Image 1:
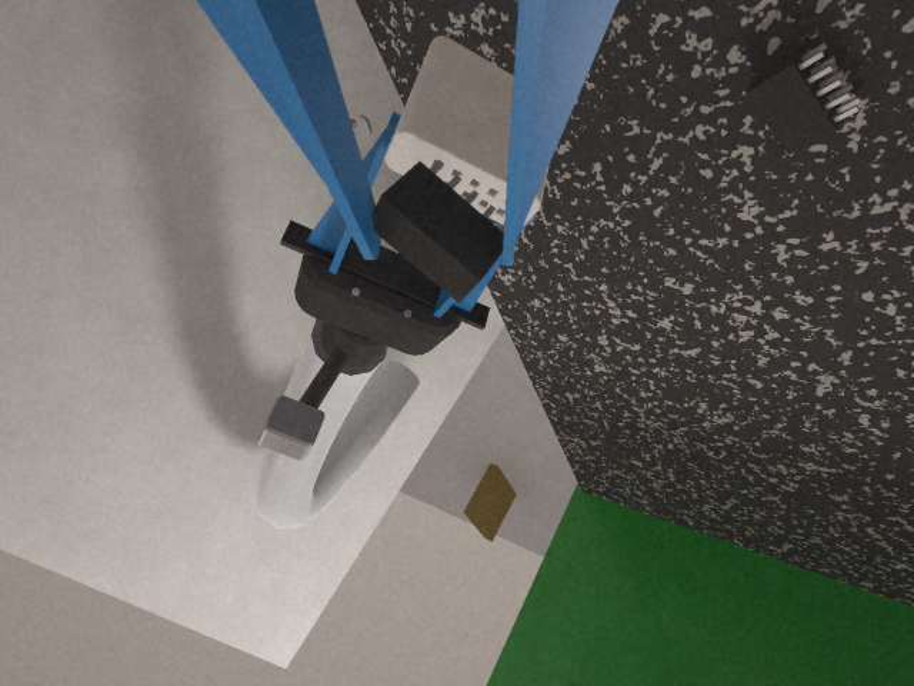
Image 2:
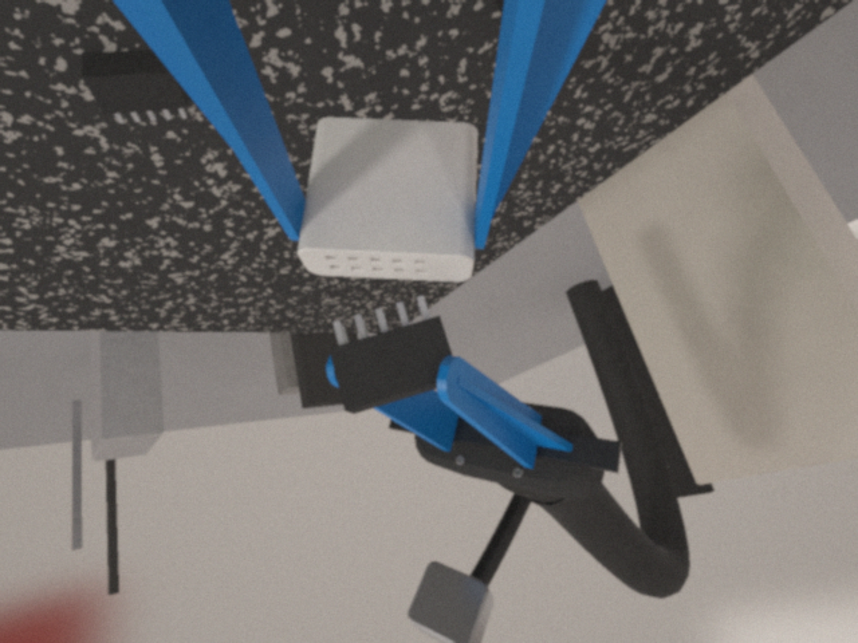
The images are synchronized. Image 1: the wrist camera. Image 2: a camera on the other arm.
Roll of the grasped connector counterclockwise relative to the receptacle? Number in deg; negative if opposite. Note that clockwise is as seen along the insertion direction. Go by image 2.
1

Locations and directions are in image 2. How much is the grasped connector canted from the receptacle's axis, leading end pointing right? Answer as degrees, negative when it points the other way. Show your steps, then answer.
Leading end at (379, 312)
30 mm back along its center line: (402, 388)
If it were straight, that would be at (372, 391)
The difference has a component of 29.2 px right
At about 2.79 px/mm, that's 29.2 / 2.79 = 10.5 mm
Its tail end leans asin(10.5 / 30) = 20° that way, so its leading end points left
Answer: -20

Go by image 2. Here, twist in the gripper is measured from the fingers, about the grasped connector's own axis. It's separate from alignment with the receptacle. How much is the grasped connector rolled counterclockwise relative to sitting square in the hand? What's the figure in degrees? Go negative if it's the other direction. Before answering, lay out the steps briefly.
Across its leading end, its midline runs from (335, 325) to (423, 299)
Square in the fingers, that would run from (345, 329) to (417, 294)
So it's rolled about 29° clockwise
Answer: -29

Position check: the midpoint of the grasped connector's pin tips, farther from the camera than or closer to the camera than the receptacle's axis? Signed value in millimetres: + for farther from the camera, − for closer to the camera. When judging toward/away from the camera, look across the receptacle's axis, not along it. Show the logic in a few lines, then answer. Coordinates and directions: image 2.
Image 2: leading end at (379, 312), receptacle at (377, 265)
Image 1: leading end at (470, 200), receptacle at (470, 189)
Let g be the gap along the axis, d the offset away from image 2's camera, and s the offset to the right in image 2
s ≈ 2.7 mm
In image 2 it looks 17.4 mm out along the axis: 0.91 g + 0.41 d = 17.4
In image 1 it looks 3.7 mm out along the axis: 0.74 g - 0.62 d - 0.25 s = 3.7
Solving: g = 14.5 mm, d = 10.3 mm
Answer: 10.3

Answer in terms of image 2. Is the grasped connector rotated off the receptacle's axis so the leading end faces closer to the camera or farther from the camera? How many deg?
0°

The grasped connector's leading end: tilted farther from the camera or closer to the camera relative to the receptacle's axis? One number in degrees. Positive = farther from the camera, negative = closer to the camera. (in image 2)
0
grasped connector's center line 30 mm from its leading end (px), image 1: (426, 247)
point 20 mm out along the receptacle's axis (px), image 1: (458, 228)
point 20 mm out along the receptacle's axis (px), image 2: (371, 317)
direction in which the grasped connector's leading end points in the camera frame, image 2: [-0.29, -0.93, 0.24]
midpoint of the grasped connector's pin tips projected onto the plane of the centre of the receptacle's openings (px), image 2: (383, 277)
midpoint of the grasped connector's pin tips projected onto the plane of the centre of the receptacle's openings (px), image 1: (478, 171)

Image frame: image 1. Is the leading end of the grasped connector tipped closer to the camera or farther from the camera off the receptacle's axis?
farther
